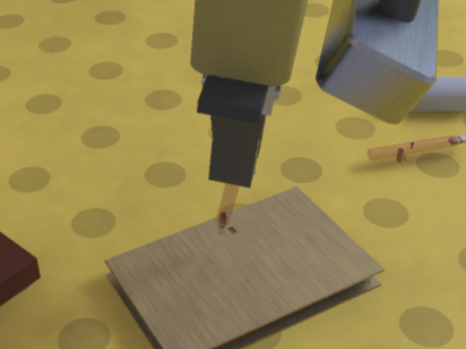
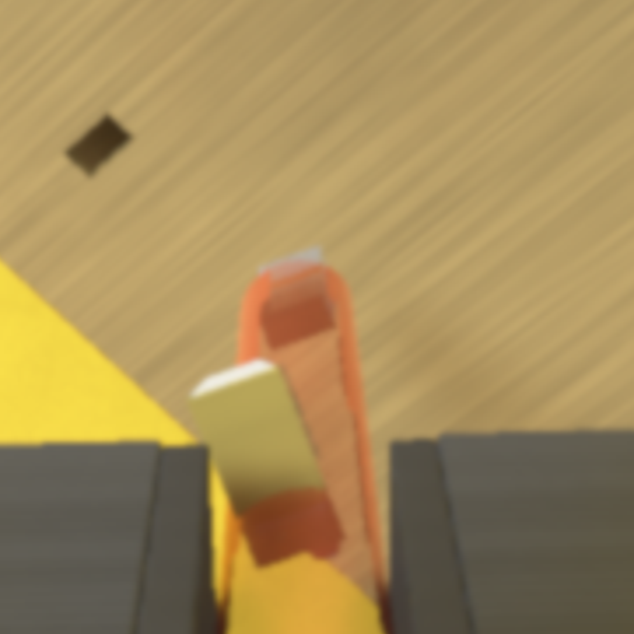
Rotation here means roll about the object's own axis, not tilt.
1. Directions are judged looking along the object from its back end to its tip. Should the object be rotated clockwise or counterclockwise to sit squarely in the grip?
clockwise
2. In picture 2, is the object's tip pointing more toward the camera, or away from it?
away
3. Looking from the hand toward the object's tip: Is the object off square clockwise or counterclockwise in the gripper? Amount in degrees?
19.2° counterclockwise
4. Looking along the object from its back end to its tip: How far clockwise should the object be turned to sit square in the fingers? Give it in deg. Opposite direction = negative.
+19.2
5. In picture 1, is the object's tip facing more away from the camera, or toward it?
away
